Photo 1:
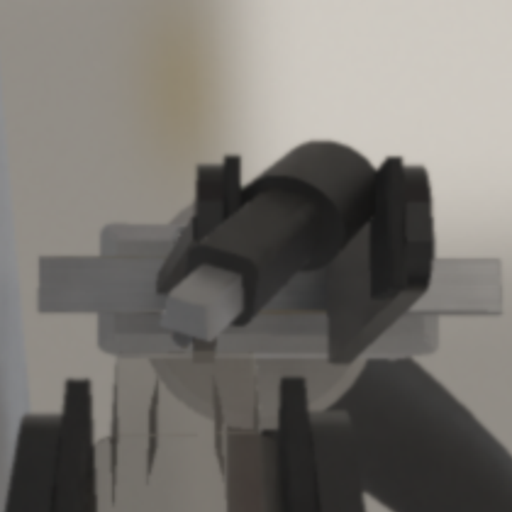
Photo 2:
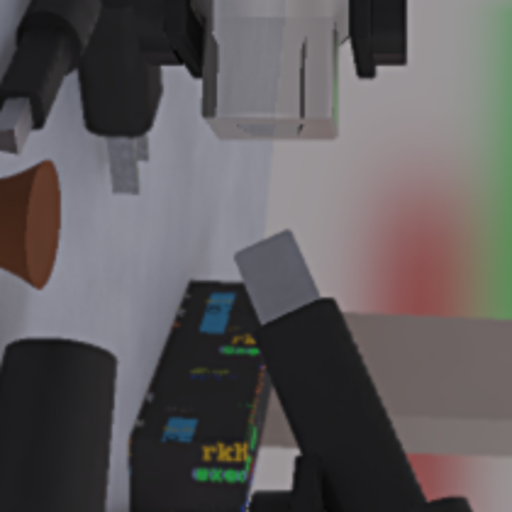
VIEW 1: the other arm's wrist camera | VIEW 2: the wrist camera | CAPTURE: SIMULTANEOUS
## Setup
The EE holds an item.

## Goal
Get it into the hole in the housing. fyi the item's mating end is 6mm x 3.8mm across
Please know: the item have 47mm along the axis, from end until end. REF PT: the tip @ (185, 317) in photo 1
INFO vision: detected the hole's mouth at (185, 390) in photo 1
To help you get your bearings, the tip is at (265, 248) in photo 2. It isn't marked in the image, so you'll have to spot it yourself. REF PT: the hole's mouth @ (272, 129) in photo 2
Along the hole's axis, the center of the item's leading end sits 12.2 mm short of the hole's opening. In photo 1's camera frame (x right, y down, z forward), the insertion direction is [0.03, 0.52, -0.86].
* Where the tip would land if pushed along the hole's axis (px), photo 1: (185, 408)
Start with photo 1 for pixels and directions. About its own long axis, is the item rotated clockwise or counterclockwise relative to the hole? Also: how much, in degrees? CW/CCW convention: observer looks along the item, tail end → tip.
3° counterclockwise
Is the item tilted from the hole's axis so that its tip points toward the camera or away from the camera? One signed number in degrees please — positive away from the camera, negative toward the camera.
-19
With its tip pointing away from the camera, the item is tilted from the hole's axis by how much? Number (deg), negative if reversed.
-19
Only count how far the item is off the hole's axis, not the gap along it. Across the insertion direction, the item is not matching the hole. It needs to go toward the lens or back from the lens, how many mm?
Toward the lens, 2.4 mm.
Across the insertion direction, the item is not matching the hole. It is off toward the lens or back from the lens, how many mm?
Back from the lens, 2.4 mm.
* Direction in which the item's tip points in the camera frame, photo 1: [-0.38, 0.19, -0.90]
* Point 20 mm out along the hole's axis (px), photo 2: (266, 332)
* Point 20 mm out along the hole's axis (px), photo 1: (186, 249)
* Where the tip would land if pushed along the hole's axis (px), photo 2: (268, 124)
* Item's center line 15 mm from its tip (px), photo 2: (323, 383)
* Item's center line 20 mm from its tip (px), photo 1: (257, 251)
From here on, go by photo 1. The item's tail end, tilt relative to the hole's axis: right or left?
Right
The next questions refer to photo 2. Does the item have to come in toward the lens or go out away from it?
out
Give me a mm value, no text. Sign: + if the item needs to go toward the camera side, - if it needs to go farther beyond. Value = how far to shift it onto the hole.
-2.3
